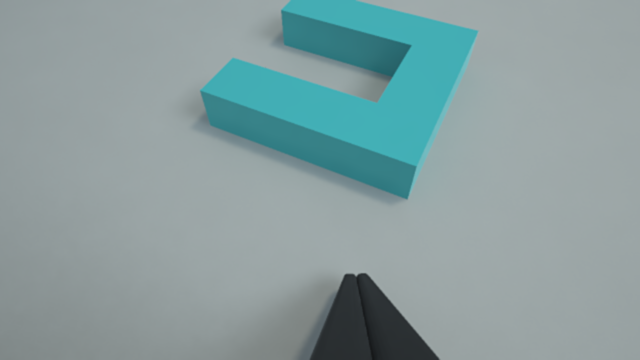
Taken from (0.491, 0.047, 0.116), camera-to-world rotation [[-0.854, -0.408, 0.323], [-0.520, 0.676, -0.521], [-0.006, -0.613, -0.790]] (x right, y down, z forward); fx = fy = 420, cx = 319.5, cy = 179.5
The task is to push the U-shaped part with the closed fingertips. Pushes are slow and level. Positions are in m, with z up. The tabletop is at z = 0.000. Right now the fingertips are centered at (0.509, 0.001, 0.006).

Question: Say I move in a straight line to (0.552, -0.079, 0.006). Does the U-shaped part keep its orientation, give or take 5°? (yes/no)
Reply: yes

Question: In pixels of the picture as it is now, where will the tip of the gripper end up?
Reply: (354, 76)
